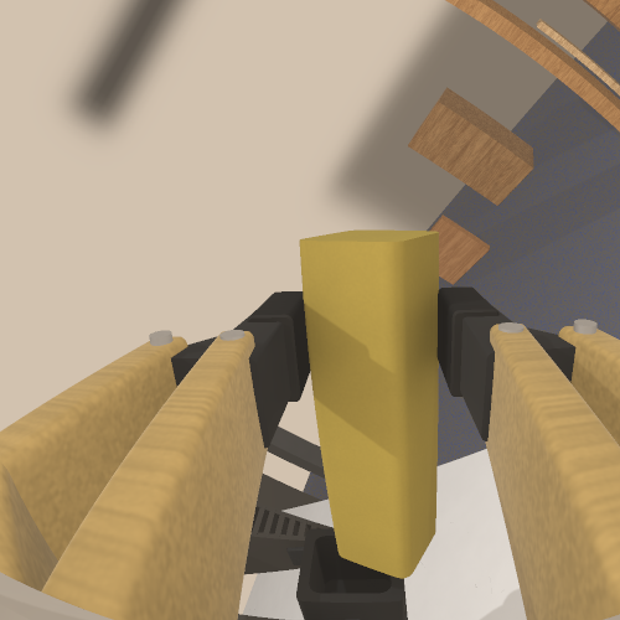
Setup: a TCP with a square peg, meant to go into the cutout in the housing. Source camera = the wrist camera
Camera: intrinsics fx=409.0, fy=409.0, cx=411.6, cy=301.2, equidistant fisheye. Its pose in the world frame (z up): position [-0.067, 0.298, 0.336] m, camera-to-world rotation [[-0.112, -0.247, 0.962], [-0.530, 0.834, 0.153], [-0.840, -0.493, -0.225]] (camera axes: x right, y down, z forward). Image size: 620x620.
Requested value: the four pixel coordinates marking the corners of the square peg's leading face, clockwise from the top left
(371,507), (438,527), (408,581), (334,554)
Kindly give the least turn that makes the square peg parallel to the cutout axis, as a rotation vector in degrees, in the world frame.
[1, 0, 0]
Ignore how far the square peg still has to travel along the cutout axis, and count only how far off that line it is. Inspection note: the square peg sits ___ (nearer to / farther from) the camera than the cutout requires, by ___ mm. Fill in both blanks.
Farther from, 1 mm
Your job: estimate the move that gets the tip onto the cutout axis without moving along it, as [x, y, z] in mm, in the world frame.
[-1.9, 7.7, 12.0]
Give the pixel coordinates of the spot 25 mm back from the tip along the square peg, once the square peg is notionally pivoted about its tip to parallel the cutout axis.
(385,491)
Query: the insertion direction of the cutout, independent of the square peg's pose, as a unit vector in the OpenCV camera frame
[0.01, 0.97, 0.25]
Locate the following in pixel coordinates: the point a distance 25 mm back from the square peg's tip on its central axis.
(384,491)
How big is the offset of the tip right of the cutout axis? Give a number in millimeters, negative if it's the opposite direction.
14
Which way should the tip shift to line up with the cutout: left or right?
left
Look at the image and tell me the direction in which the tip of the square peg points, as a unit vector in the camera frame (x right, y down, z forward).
[0.02, 0.97, 0.25]
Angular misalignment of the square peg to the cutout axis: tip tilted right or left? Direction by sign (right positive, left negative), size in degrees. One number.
0.6
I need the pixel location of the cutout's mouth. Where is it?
(350,563)
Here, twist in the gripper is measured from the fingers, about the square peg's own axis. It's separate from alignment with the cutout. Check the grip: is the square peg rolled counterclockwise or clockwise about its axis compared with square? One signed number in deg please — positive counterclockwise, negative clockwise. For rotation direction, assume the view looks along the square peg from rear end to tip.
-28.2
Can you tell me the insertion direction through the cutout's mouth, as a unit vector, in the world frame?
[0.00, 0.84, -0.54]
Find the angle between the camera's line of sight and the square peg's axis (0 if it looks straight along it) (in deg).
41.9
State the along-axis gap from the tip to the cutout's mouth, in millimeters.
10
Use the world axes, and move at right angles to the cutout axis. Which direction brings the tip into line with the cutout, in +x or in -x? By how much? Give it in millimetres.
2 mm -x
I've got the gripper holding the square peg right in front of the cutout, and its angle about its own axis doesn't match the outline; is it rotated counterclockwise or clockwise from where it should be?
It's rotated 28.2° clockwise from where it should be.
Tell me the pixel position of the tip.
(388,541)
